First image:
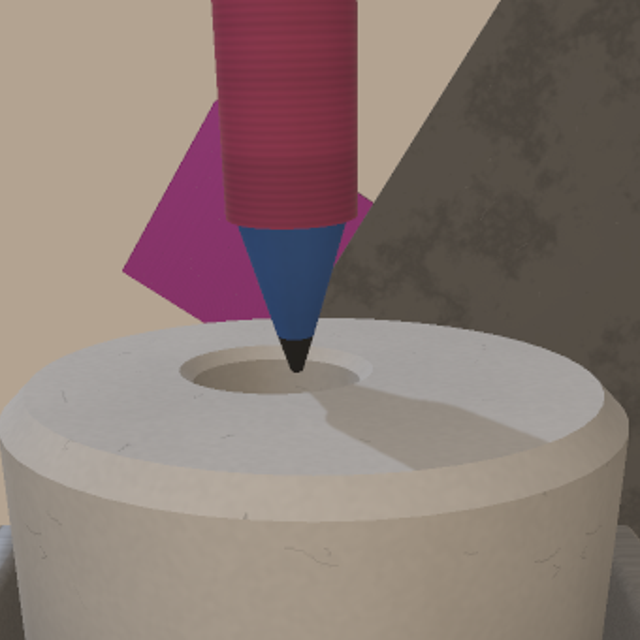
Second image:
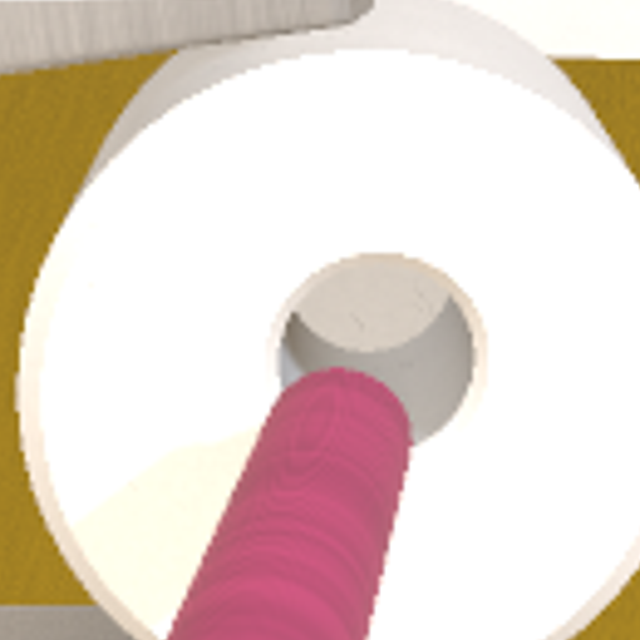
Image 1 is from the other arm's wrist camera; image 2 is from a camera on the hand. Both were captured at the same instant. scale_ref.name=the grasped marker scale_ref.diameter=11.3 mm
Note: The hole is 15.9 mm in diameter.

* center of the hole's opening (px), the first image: (276, 367)
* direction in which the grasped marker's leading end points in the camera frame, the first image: [0.02, 0.90, 0.44]

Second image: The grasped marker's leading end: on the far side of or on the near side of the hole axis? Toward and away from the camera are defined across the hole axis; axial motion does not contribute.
far side

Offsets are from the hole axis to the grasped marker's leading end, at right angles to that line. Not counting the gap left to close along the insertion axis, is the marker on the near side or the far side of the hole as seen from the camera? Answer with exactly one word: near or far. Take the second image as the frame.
far
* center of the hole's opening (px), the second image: (375, 365)
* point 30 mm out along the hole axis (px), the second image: (383, 480)
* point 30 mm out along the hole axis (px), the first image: (271, 14)
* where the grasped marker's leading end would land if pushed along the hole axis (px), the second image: (354, 392)

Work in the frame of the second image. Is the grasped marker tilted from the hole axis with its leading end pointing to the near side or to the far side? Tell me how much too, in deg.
far side, 1.1 degrees
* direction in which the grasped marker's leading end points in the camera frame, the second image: [0.22, -0.40, 0.89]
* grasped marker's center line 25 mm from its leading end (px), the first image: (286, 76)
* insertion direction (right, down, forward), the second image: [0.12, -0.41, 0.90]
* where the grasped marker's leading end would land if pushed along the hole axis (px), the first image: (296, 372)
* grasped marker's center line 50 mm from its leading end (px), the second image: (281, 605)
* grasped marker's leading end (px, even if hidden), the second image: (354, 392)

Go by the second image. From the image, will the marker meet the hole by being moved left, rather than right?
No

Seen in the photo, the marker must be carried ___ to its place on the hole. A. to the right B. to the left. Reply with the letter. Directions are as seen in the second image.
A
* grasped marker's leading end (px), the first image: (296, 370)
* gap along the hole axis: 0.2 mm
